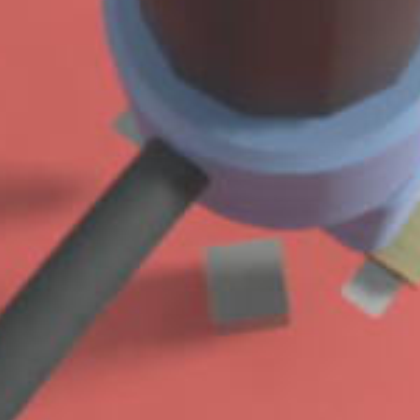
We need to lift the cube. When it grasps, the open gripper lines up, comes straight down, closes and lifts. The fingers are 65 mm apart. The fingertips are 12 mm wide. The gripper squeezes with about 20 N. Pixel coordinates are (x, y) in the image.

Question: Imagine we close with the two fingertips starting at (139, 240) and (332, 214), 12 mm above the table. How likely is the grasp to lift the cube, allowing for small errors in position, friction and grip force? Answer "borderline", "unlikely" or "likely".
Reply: borderline
